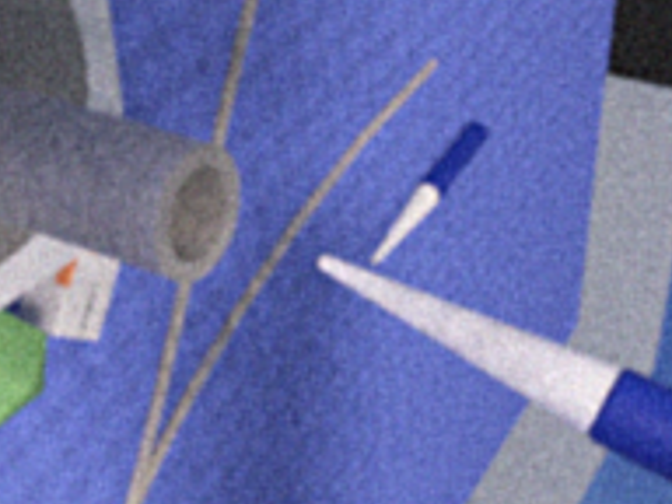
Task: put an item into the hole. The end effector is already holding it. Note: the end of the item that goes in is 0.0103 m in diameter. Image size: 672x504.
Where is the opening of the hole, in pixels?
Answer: (199, 214)
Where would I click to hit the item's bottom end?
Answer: (322, 261)
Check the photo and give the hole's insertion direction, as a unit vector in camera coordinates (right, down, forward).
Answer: [-0.86, -0.33, 0.39]
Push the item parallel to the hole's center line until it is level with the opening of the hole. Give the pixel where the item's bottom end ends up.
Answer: (185, 217)
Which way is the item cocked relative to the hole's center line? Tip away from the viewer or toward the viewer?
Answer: Toward
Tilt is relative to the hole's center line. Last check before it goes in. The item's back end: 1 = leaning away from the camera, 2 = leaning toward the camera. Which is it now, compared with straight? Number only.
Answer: 1
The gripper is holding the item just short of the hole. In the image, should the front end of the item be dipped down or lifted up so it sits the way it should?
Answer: down
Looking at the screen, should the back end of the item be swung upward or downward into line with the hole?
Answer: upward
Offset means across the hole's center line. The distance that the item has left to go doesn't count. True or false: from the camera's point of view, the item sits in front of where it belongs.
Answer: True
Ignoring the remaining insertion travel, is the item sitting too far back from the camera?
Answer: No.
